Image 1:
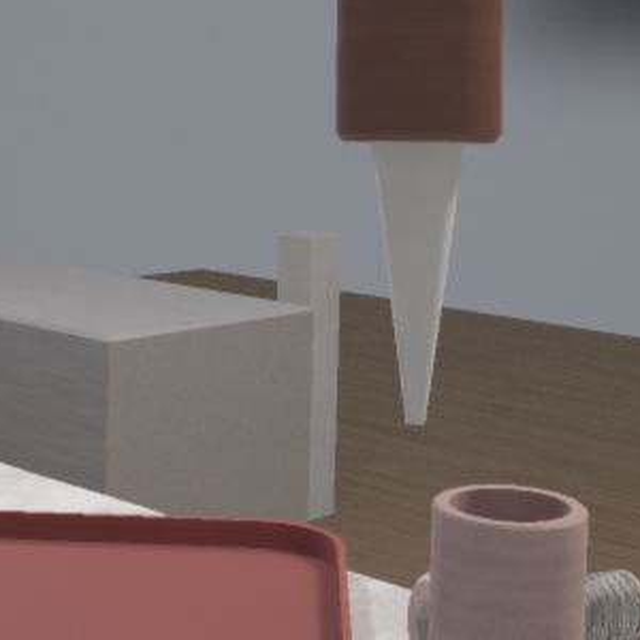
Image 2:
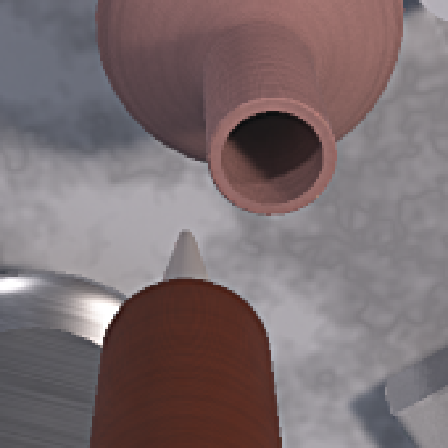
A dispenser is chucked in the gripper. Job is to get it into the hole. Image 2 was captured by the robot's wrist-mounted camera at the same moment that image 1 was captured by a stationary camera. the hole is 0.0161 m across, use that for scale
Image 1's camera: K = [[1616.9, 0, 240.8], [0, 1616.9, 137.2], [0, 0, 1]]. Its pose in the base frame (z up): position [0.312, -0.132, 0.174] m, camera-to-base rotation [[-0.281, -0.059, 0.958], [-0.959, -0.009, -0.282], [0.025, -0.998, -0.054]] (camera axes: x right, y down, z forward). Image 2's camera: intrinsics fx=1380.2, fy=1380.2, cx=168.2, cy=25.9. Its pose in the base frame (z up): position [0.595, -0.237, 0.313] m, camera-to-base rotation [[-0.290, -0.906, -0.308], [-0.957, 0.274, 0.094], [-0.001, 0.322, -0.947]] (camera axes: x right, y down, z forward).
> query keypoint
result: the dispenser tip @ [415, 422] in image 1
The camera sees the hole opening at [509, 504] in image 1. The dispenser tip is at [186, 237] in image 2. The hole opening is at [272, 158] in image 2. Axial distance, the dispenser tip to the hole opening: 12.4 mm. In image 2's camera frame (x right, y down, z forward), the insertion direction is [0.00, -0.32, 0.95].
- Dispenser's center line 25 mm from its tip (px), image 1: [417, 226]
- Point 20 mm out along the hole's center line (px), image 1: [514, 355]
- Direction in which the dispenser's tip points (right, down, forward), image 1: [-0.01, 1.00, -0.02]
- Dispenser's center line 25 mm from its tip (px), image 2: [185, 313]
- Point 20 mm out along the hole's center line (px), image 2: [282, 215]
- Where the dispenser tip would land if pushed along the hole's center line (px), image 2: [185, 201]
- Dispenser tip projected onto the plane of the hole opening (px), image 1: [412, 518]
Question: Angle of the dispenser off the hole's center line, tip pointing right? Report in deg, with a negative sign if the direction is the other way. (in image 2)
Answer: 0
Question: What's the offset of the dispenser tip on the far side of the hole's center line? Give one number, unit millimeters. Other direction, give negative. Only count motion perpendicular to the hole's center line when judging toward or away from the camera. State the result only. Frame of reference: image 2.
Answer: 6.1
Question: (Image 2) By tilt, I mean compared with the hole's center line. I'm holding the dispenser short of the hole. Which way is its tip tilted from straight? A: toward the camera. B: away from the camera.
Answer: B
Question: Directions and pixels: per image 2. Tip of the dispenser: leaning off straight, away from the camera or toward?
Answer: Away
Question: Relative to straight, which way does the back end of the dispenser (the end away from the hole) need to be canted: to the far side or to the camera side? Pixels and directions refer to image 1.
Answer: Camera side
